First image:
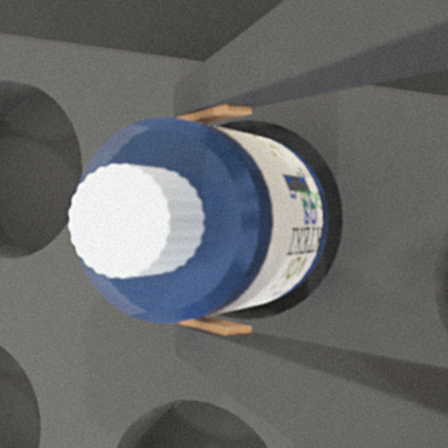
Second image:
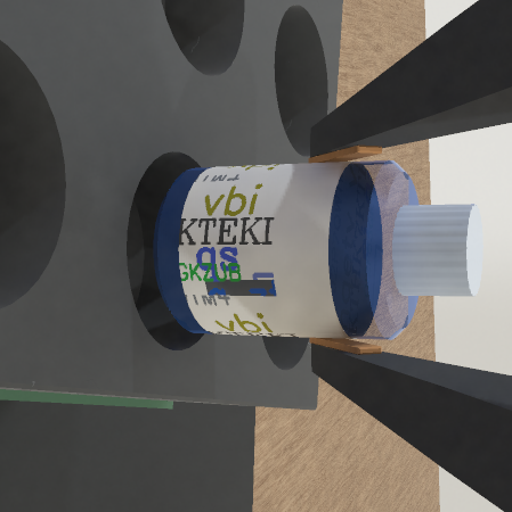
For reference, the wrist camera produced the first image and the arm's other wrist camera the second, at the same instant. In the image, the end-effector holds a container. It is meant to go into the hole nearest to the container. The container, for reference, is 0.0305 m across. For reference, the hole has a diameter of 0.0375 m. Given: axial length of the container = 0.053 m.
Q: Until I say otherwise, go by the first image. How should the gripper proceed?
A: It's lined up and straight, so push it straight in.
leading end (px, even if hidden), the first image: x=250, y=221
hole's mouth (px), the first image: x=245, y=220
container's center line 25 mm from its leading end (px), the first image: x=198, y=221
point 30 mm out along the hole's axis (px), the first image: x=180, y=220
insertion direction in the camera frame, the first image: [0.41, -0.07, 0.91]
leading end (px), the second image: x=190, y=251
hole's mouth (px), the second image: x=181, y=251
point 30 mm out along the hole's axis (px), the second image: x=330, y=251
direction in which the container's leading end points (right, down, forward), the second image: [-0.93, -0.02, 0.35]
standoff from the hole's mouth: 3.2 mm
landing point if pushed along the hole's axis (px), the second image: x=175, y=251
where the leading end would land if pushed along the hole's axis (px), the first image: x=256, y=220

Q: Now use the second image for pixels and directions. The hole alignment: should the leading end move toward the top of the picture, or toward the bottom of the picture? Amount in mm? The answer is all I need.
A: down, 0.1 mm

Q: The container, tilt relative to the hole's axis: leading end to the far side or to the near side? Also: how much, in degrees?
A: 0°
